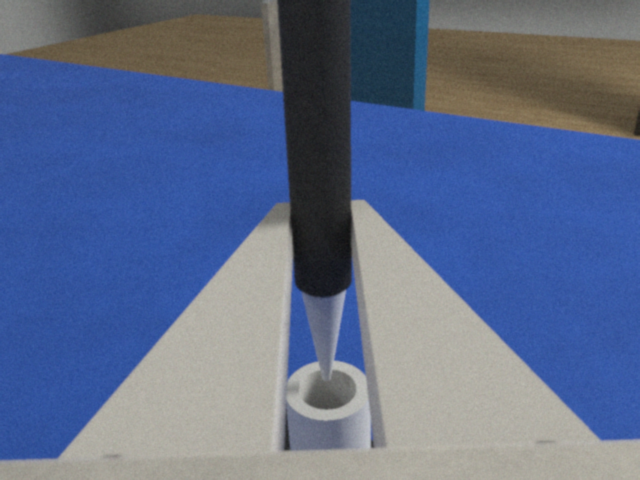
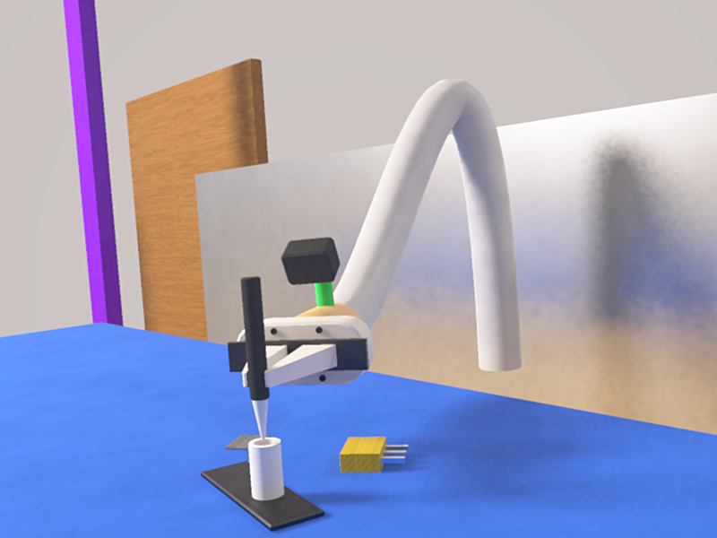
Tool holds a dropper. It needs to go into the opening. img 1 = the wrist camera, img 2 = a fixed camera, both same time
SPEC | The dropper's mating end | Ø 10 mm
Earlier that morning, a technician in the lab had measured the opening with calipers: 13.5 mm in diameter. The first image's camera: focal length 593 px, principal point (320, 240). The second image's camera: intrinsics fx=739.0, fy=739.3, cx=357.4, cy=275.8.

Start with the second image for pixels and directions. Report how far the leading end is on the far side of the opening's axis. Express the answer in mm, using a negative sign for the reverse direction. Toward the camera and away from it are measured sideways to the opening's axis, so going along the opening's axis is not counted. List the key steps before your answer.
The second image: leading end at (263, 440), opening at (264, 442)
The first image: leading end at (326, 378), opening at (327, 388)
Let g be the gap along the axis, d the offset away from the second image's camera, and s the offset to the right in the second image
s ≈ -0.5 mm
In the second image it looks 1.1 mm out along the axis: 0.96 g + 0.29 d = 1.1
In the first image it looks 2.4 mm out along the axis: 0.73 g - 0.63 d - 0.26 s = 2.4
Solving: g = 1.7 mm, d = -1.7 mm
Answer: -1.7

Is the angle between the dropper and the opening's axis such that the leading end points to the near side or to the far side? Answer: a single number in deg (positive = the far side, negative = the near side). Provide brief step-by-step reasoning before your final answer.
If it were straight, the dropper would be seen about 73° from end-on
It's seen about 74° from end-on
Its upper end leans 74 - 73 = 1° to the far side, so its leading end points to the near side
Answer: -1

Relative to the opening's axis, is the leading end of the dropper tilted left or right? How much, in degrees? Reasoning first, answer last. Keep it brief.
Leading end at (263, 440)
50 mm back along its center line: (257, 360)
If it were straight, that would be at (257, 360)
The difference has a component of 0.6 px left
At about 1.65 px/mm, that's 0.6 / 1.65 = 0.4 mm
Its upper end leans asin(0.4 / 50) = 0° that way
Answer: 0°
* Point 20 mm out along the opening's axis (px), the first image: (324, 318)
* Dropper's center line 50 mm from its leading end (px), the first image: (319, 180)
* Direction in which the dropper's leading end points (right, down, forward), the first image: [0.03, 0.87, 0.48]
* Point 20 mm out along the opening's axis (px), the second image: (262, 410)
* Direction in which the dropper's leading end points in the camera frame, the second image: [0.07, 0.99, 0.08]
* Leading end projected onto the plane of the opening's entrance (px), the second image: (263, 443)
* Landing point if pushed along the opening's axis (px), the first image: (326, 383)

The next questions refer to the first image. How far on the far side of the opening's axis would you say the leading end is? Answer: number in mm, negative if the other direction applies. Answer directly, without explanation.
1.7

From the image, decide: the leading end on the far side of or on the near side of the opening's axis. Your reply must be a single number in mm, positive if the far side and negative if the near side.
1.7
